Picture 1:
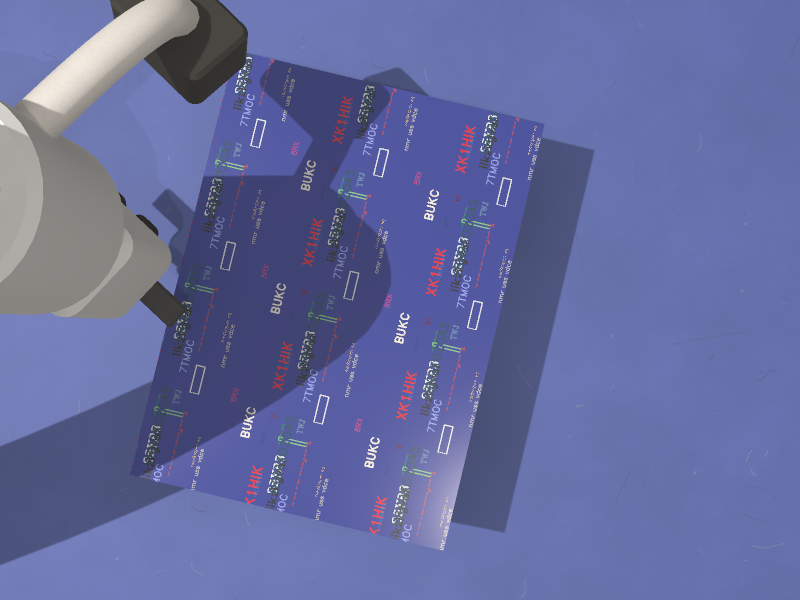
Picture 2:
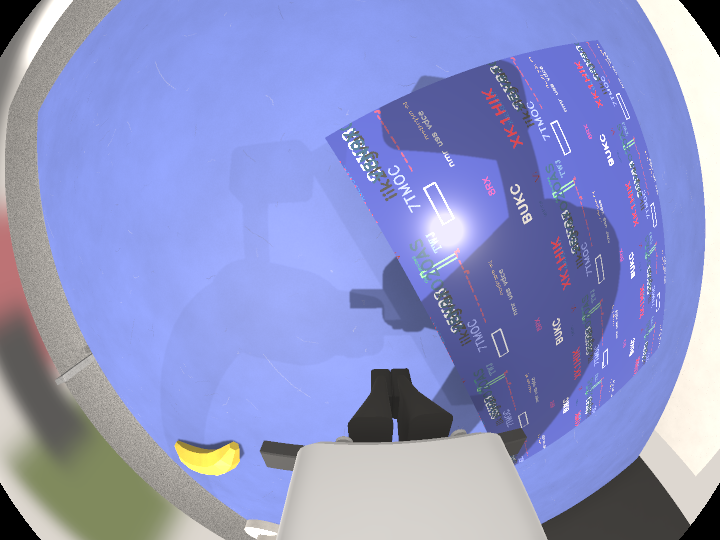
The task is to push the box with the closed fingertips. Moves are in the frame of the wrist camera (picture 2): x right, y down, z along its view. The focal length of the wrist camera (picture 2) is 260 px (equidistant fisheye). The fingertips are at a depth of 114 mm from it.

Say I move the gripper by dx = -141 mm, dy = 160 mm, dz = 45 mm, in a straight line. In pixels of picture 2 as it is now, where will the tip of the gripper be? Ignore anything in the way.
[225, 493]

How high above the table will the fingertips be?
44 mm

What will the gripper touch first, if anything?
Nothing

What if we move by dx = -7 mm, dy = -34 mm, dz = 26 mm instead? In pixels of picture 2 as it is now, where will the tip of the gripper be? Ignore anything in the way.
[373, 302]

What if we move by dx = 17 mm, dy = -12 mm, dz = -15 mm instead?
[434, 365]
